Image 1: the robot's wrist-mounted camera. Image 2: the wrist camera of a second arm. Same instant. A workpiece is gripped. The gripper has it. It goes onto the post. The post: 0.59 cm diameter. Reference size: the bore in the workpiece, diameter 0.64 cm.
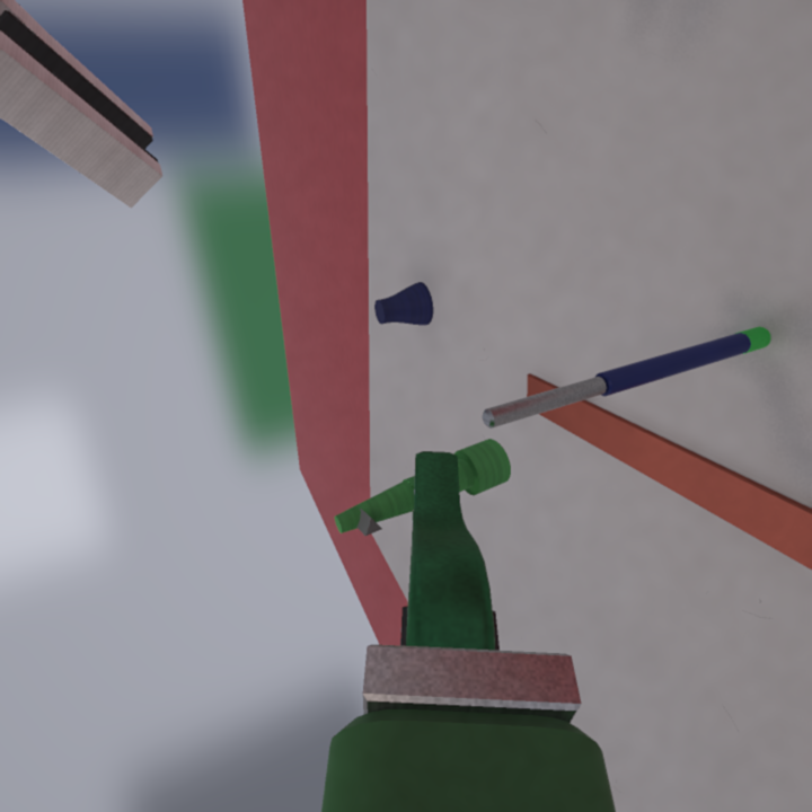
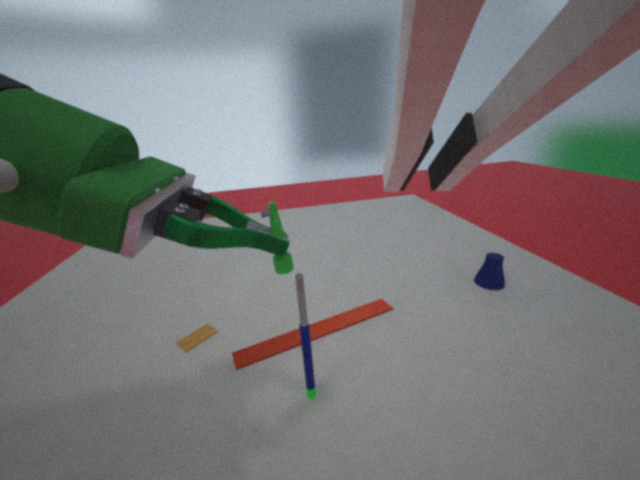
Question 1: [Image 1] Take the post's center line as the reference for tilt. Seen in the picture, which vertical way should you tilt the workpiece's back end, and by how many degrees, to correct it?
Up, 3°
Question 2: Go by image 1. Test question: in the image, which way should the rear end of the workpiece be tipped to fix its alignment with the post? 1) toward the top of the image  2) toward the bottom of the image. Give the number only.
1
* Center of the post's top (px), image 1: (486, 419)
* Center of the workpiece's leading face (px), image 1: (497, 460)
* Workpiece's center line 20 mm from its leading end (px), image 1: (437, 484)
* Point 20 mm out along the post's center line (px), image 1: (424, 437)
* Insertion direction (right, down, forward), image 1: [0.90, -0.24, 0.36]
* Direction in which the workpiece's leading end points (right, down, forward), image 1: [0.87, -0.29, 0.39]
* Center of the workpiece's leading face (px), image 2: (284, 269)
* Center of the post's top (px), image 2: (298, 274)
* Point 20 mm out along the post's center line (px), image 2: (296, 248)
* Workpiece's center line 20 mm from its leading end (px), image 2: (279, 244)
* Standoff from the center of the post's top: 1 mm
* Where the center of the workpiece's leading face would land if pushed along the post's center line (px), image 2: (284, 270)
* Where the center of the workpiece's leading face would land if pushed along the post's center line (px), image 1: (499, 459)
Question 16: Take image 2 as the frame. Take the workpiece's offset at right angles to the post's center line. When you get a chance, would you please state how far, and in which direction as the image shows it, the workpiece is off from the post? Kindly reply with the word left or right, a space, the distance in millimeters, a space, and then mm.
left 9 mm
